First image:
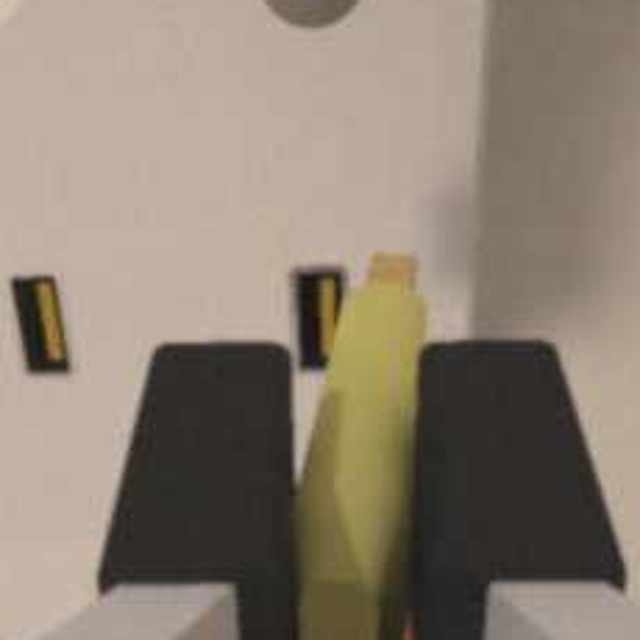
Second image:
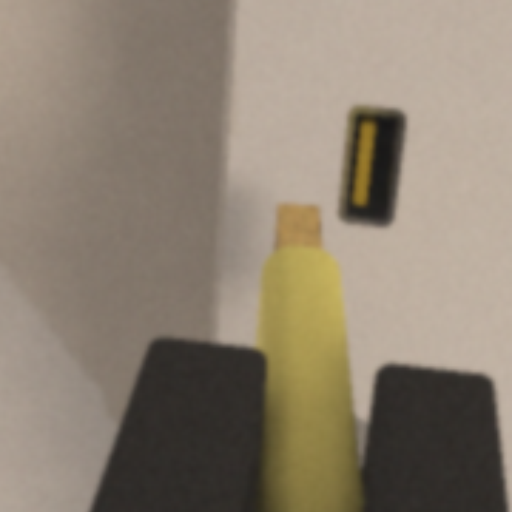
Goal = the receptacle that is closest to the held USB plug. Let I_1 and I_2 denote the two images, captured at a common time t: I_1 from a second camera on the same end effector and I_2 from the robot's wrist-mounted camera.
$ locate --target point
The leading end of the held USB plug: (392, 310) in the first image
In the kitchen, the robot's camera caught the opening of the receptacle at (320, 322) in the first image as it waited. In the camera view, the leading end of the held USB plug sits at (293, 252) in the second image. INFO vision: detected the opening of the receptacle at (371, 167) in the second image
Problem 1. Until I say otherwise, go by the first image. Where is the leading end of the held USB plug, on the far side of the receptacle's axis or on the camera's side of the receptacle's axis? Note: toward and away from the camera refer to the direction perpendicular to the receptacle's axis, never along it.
camera's side
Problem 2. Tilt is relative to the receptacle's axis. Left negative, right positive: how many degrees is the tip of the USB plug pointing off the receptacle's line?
6.0°
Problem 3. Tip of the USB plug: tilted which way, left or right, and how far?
6.0° to the right
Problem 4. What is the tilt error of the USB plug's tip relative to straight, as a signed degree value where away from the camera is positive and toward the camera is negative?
+6.7°
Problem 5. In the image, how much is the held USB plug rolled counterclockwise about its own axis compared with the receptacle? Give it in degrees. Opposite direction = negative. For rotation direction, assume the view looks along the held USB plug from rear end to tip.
-0.6
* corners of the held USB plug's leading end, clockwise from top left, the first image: (371, 252), (417, 254), (413, 365), (369, 363)
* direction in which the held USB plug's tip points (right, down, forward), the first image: [0.11, -0.48, 0.87]
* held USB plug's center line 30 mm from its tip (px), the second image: (301, 426)
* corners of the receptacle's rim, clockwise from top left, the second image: (355, 111), (400, 116), (387, 221), (344, 216)
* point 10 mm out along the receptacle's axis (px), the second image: (369, 200)
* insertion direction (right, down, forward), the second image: [0.04, -0.46, 0.89]
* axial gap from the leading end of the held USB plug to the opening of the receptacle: 9.6 mm
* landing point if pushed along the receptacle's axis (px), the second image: (300, 218)
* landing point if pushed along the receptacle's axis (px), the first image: (389, 264)
